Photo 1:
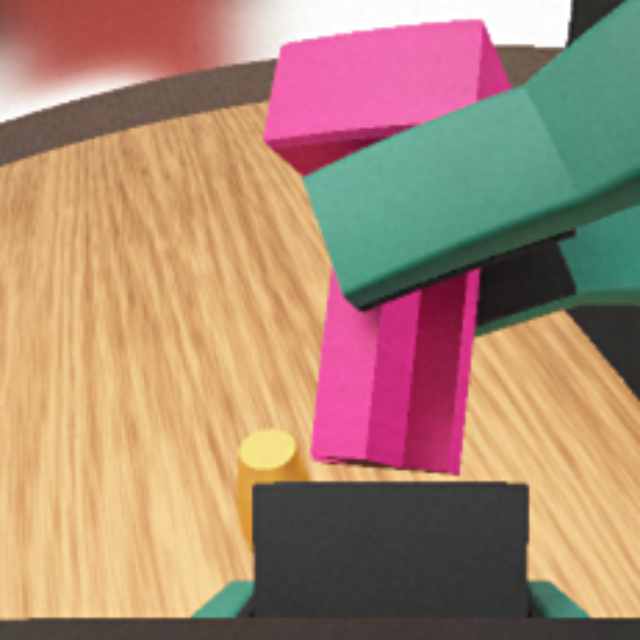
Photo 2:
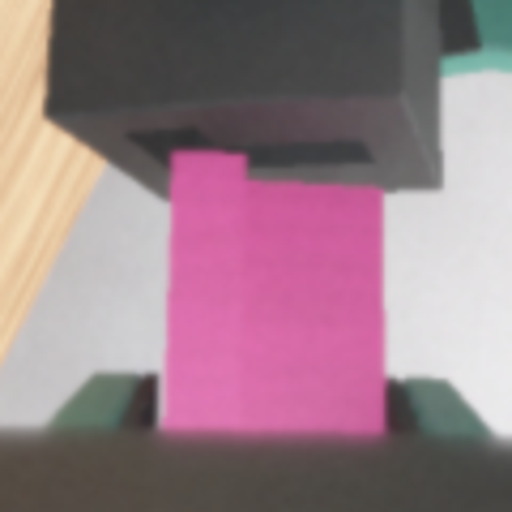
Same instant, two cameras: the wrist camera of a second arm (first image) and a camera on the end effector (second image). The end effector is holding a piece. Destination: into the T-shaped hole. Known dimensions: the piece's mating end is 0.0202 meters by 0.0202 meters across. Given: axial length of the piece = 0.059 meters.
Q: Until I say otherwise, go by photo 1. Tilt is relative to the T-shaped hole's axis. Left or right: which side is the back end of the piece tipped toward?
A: Right
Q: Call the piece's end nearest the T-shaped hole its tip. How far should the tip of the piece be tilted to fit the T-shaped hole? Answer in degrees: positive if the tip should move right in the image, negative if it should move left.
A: +6°
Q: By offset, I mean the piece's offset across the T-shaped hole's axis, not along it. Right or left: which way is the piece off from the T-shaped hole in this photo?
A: It's off to the left.
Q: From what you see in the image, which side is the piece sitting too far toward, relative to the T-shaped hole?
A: The left
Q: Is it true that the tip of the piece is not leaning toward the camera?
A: Yes
